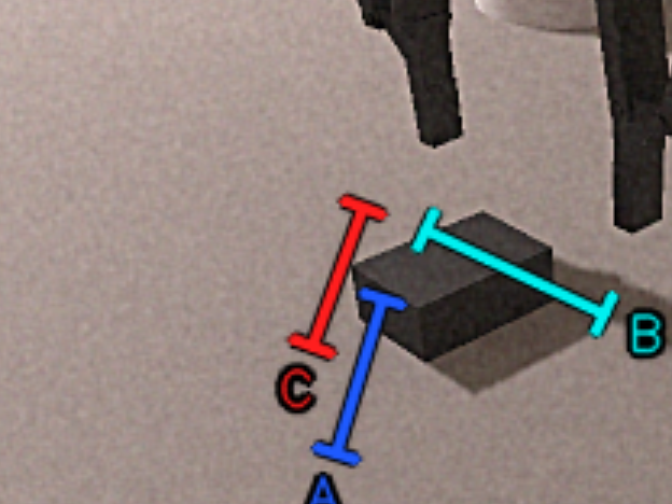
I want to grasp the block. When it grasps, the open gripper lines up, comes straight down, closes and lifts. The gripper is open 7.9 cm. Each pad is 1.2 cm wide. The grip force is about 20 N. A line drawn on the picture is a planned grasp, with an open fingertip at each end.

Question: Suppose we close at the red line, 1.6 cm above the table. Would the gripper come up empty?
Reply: Yes.
